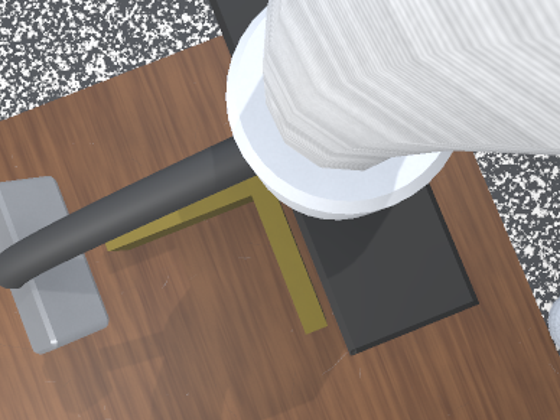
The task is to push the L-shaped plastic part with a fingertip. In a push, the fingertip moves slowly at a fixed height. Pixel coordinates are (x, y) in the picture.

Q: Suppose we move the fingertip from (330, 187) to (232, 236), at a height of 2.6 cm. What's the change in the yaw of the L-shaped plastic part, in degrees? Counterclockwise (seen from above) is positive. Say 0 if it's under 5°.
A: 0
